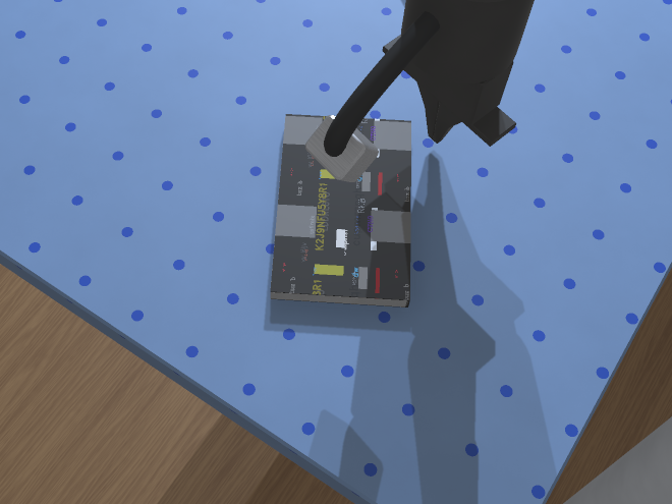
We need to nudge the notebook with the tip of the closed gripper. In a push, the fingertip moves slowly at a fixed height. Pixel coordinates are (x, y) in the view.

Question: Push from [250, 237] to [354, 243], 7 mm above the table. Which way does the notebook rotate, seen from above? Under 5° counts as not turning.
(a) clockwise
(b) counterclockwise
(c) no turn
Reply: b

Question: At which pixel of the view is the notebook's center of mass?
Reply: [344, 206]

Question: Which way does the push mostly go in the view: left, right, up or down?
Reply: right
